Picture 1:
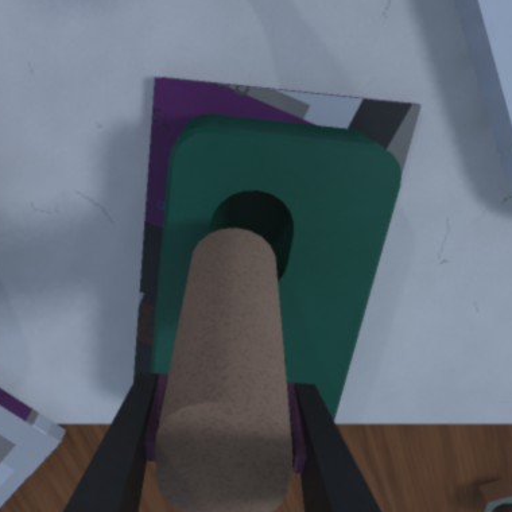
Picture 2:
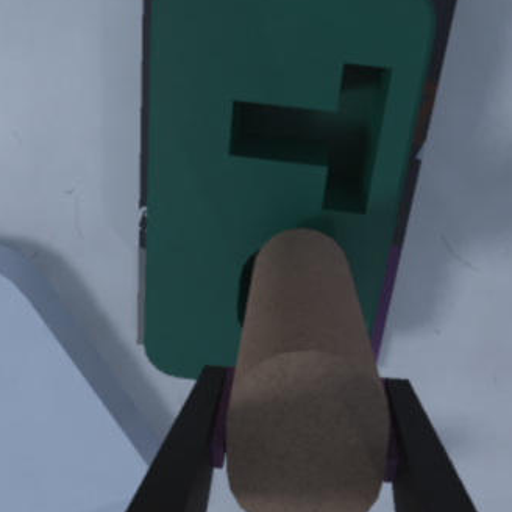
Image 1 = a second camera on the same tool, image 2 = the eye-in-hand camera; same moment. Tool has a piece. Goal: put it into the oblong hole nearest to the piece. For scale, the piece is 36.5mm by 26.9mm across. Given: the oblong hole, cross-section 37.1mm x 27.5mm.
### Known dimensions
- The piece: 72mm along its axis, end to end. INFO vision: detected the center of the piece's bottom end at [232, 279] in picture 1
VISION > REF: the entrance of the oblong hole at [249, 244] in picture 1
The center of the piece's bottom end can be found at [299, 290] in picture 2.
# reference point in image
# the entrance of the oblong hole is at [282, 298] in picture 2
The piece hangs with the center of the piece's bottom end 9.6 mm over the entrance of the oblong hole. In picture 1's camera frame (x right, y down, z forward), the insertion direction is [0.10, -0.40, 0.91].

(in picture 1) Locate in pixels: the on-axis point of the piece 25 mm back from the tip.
[229, 325]

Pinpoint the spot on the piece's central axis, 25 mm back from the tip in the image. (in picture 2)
[301, 327]

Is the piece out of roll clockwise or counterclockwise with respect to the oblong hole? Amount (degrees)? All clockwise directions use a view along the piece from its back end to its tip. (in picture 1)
5° counterclockwise

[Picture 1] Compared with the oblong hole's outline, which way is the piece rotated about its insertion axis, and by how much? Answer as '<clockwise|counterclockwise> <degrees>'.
counterclockwise 5

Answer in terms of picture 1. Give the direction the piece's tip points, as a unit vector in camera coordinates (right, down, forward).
[0.12, -0.51, 0.85]

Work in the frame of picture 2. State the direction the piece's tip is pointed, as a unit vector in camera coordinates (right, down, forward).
[0.07, -0.30, 0.95]

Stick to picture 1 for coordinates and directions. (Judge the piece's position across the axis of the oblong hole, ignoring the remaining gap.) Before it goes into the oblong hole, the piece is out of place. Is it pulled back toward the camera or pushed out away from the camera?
Pushed out

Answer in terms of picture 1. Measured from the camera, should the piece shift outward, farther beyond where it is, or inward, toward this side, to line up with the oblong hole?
Inward

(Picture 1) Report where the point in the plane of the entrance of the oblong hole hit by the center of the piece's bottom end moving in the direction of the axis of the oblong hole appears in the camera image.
[232, 267]

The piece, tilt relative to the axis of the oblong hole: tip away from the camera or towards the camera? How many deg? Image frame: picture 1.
7° towards

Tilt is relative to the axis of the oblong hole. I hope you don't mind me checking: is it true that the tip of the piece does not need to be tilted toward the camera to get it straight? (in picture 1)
Yes

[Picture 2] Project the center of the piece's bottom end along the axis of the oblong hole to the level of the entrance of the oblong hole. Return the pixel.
[300, 275]

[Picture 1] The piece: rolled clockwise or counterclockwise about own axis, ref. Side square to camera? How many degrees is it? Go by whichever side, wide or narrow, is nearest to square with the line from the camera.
0°

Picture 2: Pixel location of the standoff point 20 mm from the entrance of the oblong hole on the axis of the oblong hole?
[279, 334]

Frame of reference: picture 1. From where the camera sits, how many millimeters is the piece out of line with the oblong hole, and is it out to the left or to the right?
6.0 mm, to the left

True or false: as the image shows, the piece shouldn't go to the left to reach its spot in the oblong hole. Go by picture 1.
True

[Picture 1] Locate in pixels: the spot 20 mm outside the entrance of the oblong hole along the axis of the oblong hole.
[251, 269]
